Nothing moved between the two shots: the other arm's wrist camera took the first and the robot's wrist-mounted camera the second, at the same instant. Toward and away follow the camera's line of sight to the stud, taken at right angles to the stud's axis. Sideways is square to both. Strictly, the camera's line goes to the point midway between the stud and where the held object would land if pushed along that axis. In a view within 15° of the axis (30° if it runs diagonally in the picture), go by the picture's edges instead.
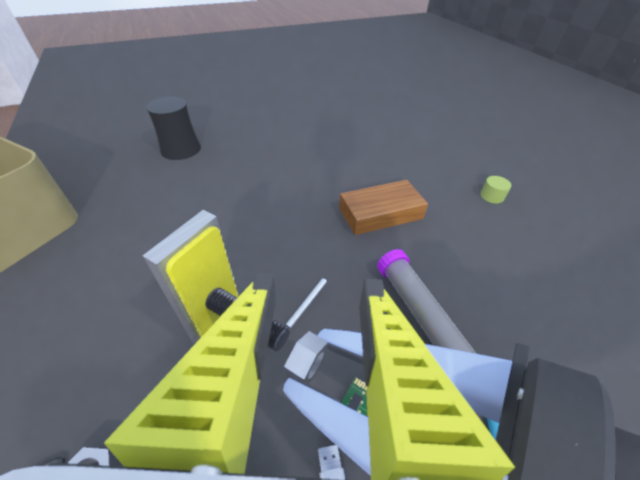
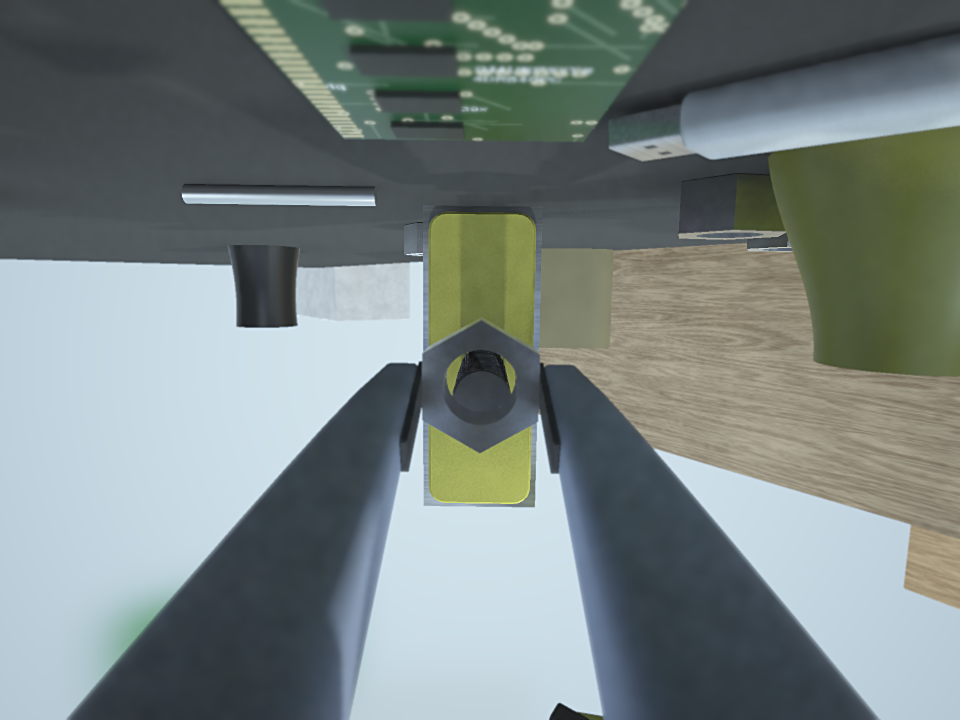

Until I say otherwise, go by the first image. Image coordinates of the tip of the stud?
[282, 340]
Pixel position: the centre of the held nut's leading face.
[297, 353]
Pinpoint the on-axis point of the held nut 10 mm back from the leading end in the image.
[311, 362]
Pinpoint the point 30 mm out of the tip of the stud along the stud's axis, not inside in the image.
[326, 366]
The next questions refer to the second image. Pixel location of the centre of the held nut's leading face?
[481, 377]
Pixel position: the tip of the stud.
[481, 398]
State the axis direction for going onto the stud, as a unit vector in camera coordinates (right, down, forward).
[0.01, -0.13, 0.99]
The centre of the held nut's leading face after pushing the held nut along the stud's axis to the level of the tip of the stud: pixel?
[481, 371]
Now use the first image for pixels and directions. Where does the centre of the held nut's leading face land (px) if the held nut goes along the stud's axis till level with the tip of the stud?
[283, 345]
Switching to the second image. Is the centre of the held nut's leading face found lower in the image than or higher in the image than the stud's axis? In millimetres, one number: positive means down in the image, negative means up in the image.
-7
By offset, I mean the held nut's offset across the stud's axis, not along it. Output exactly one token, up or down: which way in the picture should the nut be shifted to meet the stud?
down
